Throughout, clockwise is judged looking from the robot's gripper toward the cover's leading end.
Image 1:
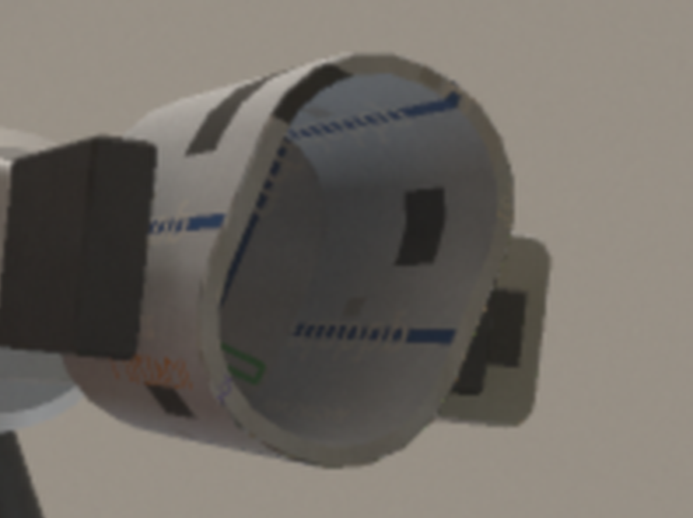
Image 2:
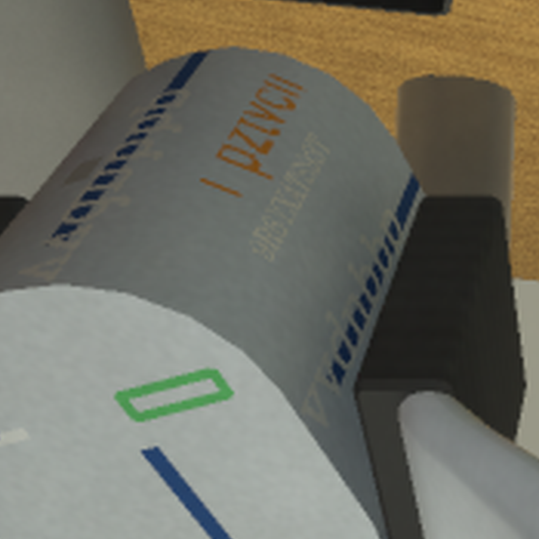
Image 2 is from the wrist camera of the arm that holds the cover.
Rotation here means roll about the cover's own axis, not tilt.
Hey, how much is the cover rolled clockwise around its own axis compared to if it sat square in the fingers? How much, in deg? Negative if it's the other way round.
-18
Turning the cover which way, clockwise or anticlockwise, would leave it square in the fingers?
clockwise
